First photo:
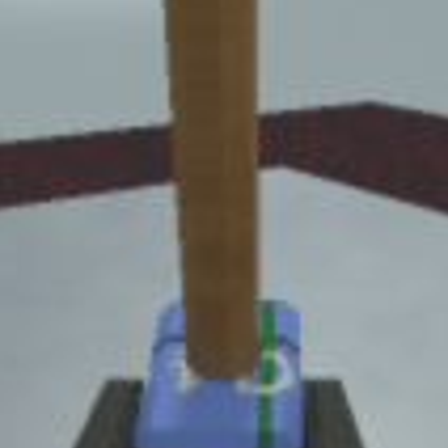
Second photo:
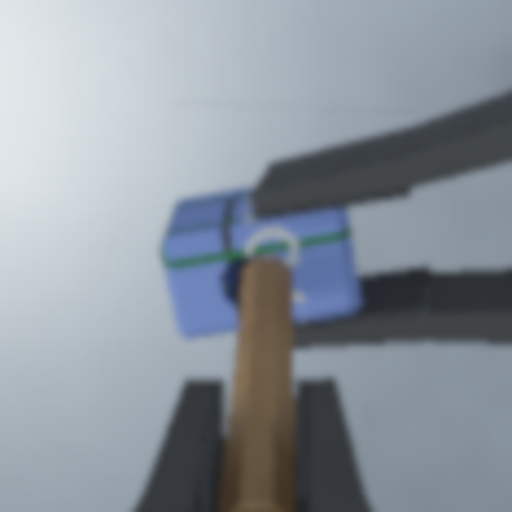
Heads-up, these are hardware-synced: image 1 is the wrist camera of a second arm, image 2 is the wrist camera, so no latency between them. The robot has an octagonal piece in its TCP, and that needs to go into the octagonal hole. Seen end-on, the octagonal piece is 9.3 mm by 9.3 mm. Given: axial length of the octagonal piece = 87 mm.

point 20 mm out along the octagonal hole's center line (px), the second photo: x=244, y=322
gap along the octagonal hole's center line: 0.2 mm
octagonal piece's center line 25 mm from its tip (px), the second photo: x=265, y=330
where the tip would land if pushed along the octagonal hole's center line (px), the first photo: x=223, y=364

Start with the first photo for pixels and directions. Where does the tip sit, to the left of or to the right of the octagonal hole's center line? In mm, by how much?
left, 0.1 mm

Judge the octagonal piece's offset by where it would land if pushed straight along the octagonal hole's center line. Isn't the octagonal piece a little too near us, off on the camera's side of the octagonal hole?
Yes
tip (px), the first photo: x=223, y=363
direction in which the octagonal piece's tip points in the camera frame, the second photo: [0.05, -0.53, 0.84]
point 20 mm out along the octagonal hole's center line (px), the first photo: x=220, y=213
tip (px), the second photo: x=267, y=279
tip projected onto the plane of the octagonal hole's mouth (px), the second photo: x=268, y=278
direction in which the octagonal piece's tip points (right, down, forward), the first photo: [0.05, 0.79, 0.61]
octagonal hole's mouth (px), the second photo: x=248, y=283
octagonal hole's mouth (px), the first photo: x=223, y=349
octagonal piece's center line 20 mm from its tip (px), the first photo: x=218, y=224

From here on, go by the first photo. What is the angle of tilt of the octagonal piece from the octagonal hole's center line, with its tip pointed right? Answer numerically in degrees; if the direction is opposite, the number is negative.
1
